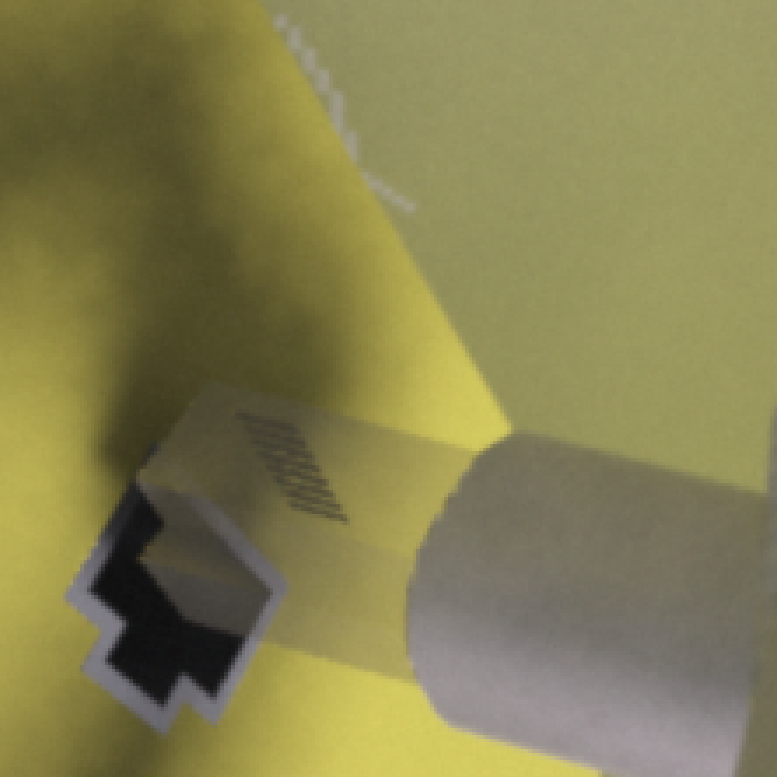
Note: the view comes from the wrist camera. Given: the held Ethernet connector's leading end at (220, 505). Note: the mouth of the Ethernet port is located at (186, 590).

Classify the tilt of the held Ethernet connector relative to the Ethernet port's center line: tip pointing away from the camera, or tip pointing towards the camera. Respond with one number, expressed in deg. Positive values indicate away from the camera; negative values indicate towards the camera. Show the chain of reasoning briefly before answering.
If it were straight, the held Ethernet connector would be seen about 54° from end-on
It's seen about 54° from end-on
Its rear end leans 54 - 54 = 0°
Final answer: 0

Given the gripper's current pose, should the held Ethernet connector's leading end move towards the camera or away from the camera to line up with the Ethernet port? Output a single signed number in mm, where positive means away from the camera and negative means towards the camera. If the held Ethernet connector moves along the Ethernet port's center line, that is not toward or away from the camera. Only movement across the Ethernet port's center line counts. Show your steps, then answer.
Tip at (220, 505), Ethernet port at (186, 590)
Gap along the axis ≈ 2.5 mm
Pushed straight in, it lands at (177, 495)
Its miss has a component of 30.5 px towards the camera
Scale that way ≈ 13.25 px/mm
Offset = 30.5 / 13.25 = 2.3 mm
Final answer: 2.3

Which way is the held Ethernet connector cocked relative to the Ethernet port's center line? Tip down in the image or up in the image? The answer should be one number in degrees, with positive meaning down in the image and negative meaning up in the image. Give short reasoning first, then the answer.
Tip at (220, 505)
20 mm back along its center line: (579, 605)
If it were straight, that would be at (580, 592)
The difference has a component of 12.8 px down in the image
At about 20.27 px/mm, that's 12.8 / 20.27 = 0.6 mm
Its rear end leans asin(0.6 / 20) = 2° that way, so its tip points up in the image
Final answer: -2

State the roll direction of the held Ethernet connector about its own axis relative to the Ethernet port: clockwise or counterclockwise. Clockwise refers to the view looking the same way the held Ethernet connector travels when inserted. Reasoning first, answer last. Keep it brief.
Across its tip, its midline runs from (172, 571) to (265, 442)
Matched to the Ethernet port, that would run from (177, 577) to (260, 436)
So it's rolled about 7° clockwise
Final answer: Clockwise
